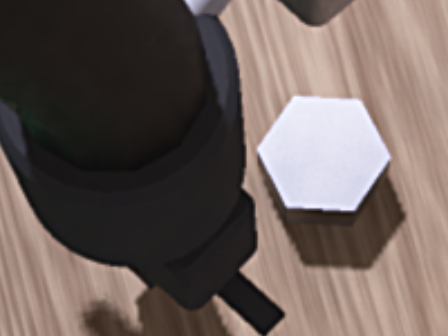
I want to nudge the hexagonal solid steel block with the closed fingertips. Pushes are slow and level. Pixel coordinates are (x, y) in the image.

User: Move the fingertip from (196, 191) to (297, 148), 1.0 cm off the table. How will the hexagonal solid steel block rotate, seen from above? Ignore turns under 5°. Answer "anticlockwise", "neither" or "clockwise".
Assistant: clockwise

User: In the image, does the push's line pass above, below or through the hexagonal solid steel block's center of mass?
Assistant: Above it

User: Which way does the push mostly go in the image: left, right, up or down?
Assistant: right
